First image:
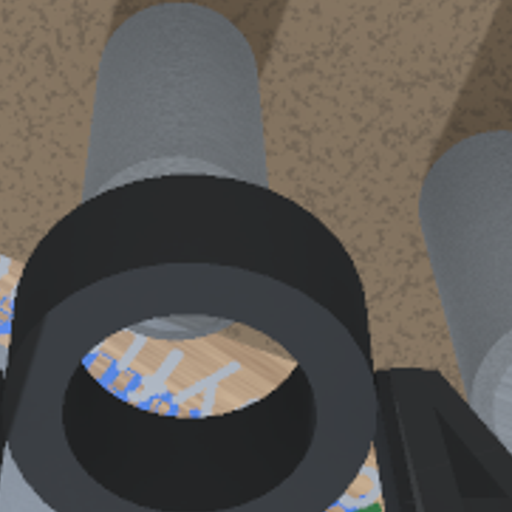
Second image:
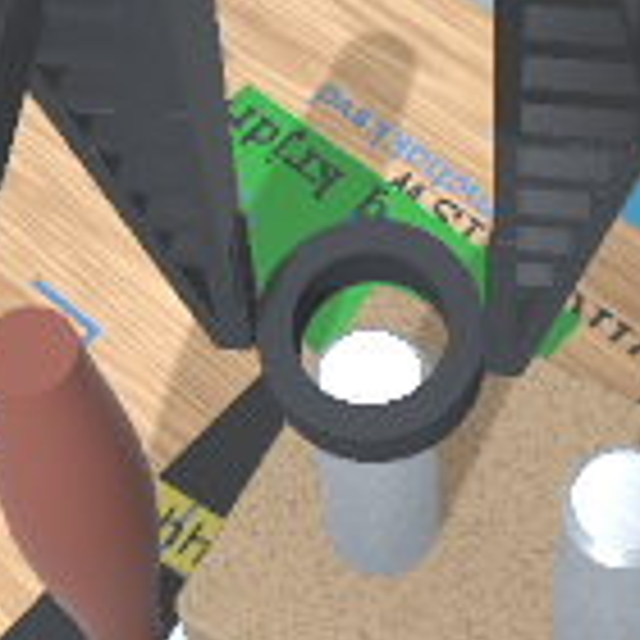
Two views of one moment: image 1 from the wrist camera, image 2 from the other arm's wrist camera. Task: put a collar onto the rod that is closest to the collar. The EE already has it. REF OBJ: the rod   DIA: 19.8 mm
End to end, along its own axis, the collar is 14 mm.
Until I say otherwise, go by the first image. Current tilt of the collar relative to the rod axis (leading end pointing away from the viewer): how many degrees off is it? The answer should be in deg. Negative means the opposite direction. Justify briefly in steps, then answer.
Leading end at [190, 323]
10 mm back along its center line: [189, 388]
If it were straight, that would be at [190, 369]
The difference has a component of 20.0 px away from the viewer
At about 9.96 px/mm, that's 20.0 / 9.96 = 2.0 mm
Its tail end leans asin(2.0 / 10) = 12° that way, so its leading end points toward the viewer
Answer: -12
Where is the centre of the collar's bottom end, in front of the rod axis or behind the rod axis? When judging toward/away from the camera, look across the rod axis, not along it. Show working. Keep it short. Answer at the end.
The first image: leading end at [190, 323], rod at [174, 258]
The second image: leading end at [375, 353], rod at [369, 376]
Let g be the gap along the axis, d the offset away from the first image's camera, and s the offset to the right in the first image
s ≈ 1.5 mm
In the first image it looks 6.1 mm out along the axis: 0.39 g + 0.92 d - 0.01 s = 6.1
In the second image it looks 3.3 mm out along the axis: 0.46 g - 0.87 d - 0.17 s = 3.3
Solving: g = 11.3 mm, d = 1.9 mm
Answer: behind
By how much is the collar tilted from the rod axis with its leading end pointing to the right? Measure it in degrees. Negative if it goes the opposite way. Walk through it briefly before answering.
Leading end at [190, 323]
10 mm back along its center line: [189, 388]
If it were straight, that would be at [190, 369]
The difference has a component of 0.3 px to the left
At about 11.08 px/mm, that's 0.3 / 11.08 = 0.0 mm
Its tail end leans asin(0.0 / 10) = 0° that way
Answer: 0
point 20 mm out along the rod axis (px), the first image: [173, 344]
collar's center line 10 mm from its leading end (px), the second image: [371, 334]
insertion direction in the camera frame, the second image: [0.05, 0.60, 0.80]
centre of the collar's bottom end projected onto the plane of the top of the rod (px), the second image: [377, 388]
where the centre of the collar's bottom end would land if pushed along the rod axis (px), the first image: [190, 276]
